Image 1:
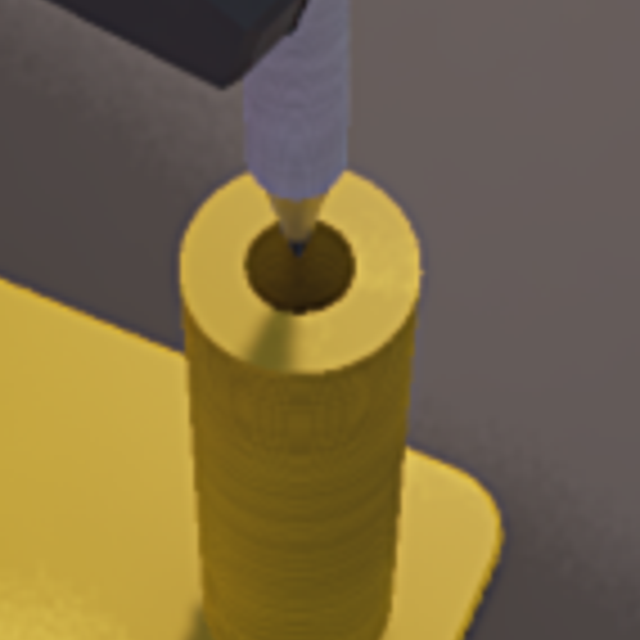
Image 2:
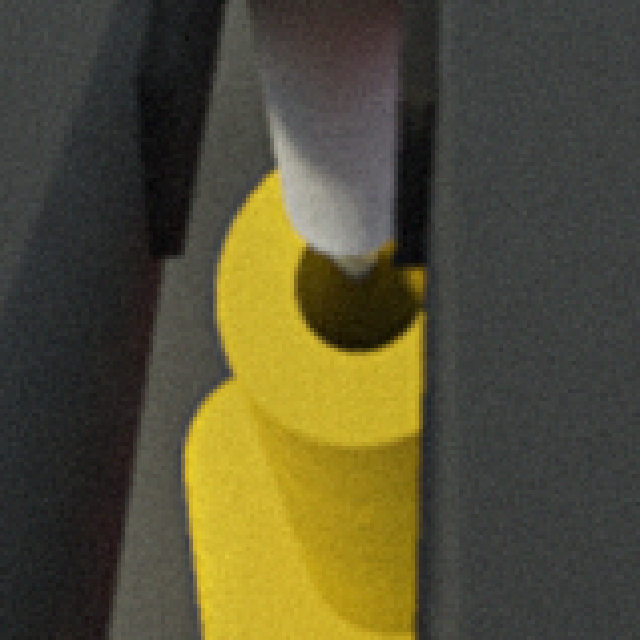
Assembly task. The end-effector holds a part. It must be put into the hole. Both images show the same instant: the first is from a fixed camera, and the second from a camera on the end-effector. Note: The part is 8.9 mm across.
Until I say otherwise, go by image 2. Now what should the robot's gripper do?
It's lined up and straight, so guide it straight in.
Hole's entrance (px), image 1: [300, 265]
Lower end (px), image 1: [297, 252]
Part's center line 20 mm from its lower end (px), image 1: [296, 138]
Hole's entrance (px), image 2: [360, 281]
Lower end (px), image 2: [359, 275]
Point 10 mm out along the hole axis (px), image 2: [354, 233]
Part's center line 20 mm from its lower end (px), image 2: [347, 171]
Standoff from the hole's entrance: 2.1 mm
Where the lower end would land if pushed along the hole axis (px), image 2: [360, 285]
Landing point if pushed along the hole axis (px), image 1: [297, 263]
